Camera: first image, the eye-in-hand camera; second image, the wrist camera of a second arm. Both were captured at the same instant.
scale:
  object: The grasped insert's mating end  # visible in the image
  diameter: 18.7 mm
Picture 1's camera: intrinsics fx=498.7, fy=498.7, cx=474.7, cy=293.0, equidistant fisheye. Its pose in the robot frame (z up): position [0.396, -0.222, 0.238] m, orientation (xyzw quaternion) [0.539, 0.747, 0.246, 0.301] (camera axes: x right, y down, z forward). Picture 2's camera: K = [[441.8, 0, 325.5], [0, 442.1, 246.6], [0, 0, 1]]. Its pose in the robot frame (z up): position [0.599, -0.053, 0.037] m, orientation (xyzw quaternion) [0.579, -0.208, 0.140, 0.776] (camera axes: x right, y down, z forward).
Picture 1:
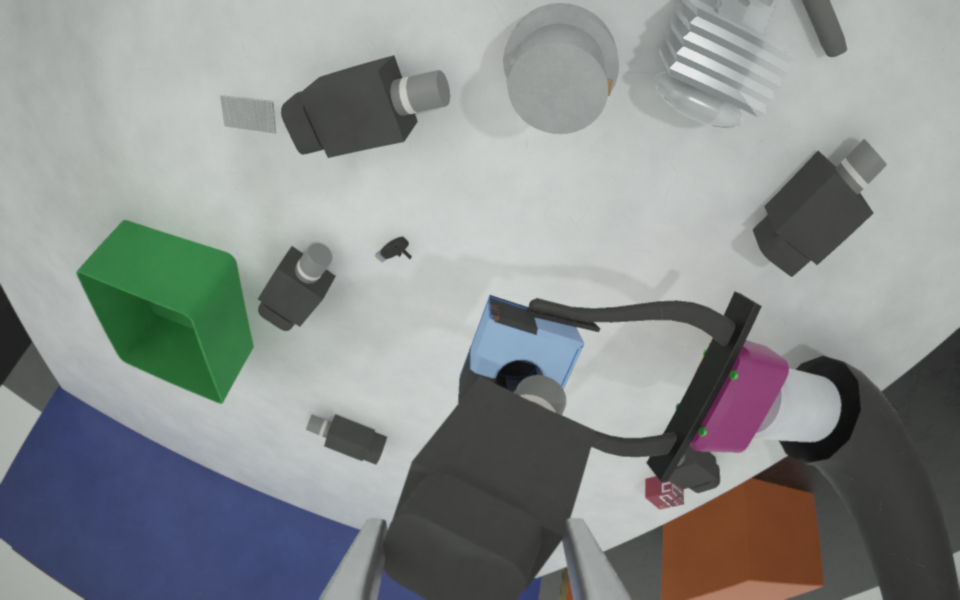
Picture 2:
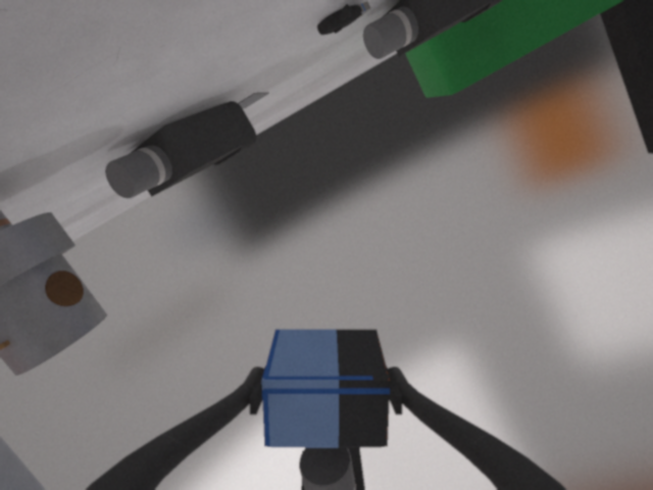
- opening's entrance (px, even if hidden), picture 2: [333, 416]
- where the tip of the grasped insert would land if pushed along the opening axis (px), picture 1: [537, 380]
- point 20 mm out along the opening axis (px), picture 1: [524, 410]
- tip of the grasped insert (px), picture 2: [324, 460]
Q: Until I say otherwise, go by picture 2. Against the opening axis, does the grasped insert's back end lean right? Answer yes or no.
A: yes
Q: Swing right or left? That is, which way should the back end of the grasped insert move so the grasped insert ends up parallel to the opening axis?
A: left
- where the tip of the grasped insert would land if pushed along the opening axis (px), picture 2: [324, 427]
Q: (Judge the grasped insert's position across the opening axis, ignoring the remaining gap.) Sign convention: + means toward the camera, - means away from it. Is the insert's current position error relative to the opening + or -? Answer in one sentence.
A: The error is +.
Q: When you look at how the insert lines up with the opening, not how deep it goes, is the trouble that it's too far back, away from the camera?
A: No
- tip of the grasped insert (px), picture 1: [541, 397]
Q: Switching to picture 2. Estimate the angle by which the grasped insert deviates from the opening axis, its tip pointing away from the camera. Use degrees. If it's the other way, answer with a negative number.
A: -19
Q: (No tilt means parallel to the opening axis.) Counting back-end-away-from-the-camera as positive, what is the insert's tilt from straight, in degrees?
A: 19 degrees
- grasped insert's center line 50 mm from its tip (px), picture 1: [497, 482]
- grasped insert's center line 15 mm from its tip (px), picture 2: [329, 483]
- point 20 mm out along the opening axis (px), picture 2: [333, 464]
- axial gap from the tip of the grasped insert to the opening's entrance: 13.3 mm
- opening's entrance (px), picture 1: [520, 383]
